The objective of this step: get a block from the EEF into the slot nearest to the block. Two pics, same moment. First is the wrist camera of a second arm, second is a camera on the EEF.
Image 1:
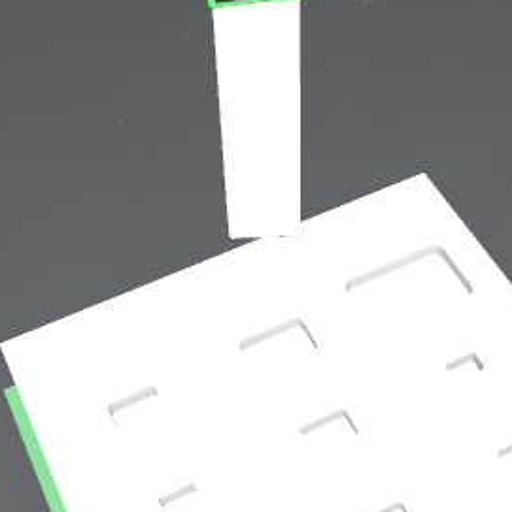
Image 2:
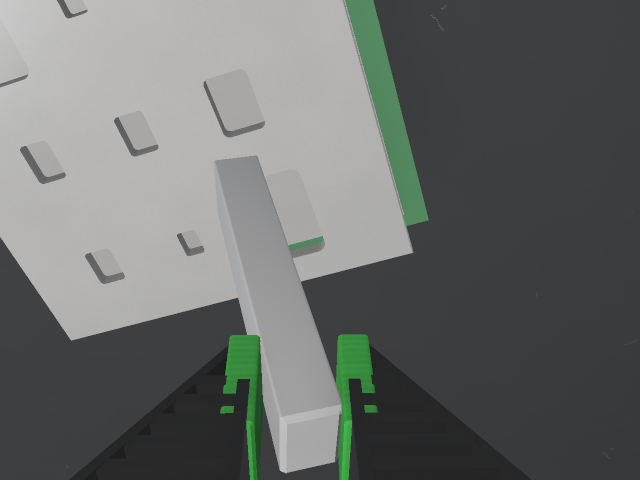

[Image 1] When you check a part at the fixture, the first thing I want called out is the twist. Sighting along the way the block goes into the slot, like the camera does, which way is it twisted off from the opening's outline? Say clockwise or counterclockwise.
clockwise
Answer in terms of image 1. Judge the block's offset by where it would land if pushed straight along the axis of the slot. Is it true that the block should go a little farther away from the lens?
No
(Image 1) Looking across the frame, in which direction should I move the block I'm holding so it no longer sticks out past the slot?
To the left.
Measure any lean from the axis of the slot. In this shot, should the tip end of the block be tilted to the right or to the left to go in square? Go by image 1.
It should be tilted to the right.
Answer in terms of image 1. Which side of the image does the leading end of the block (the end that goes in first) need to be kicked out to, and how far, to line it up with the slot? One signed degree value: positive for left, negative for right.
-9°
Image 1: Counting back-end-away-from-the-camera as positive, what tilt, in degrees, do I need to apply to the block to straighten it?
-13 degrees
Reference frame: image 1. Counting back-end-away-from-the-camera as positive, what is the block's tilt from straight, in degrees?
13 degrees
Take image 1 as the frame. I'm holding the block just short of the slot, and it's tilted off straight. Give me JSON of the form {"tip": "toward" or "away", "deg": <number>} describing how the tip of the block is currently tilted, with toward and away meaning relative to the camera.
{"tip": "toward", "deg": 13}
